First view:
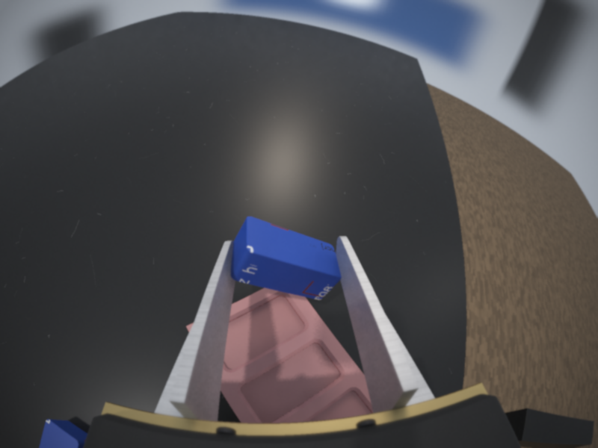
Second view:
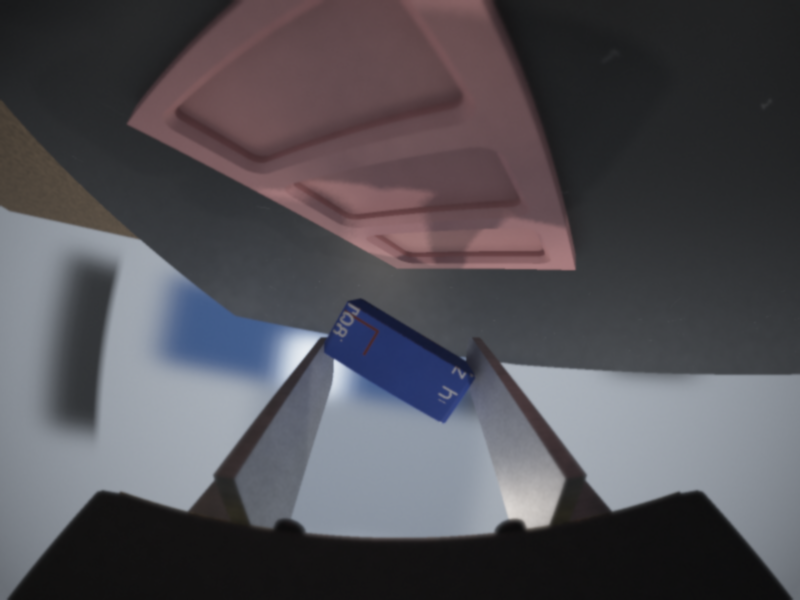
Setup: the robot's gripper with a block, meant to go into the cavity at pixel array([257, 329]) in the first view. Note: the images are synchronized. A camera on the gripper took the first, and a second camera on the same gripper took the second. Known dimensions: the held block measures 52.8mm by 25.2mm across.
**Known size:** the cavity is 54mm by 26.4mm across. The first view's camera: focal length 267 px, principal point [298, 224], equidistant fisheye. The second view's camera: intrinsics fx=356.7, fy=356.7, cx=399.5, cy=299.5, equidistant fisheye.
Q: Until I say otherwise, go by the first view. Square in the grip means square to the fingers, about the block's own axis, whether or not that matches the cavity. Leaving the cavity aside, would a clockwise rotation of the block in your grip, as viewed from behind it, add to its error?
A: No

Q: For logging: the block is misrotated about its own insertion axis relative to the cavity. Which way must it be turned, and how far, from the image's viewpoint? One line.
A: counterclockwise 30 degrees

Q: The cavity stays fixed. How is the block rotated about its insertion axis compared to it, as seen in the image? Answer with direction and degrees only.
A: clockwise 30 degrees

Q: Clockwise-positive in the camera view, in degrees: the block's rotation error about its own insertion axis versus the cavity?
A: 30°

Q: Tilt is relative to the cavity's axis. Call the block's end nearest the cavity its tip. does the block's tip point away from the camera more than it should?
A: no

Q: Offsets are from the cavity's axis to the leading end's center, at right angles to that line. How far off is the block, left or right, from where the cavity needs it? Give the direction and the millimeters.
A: 5.5 mm right

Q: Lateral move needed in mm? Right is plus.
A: -5.5 mm

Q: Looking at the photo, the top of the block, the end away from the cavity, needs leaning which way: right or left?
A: left

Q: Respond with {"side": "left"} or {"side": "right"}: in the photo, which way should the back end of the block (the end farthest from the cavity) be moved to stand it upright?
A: {"side": "left"}

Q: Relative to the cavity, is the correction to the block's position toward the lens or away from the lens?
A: Toward the lens

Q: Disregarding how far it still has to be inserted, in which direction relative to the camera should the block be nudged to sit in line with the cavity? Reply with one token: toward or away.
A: toward

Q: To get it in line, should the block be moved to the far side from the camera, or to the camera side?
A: To the camera side, 24.9 mm.
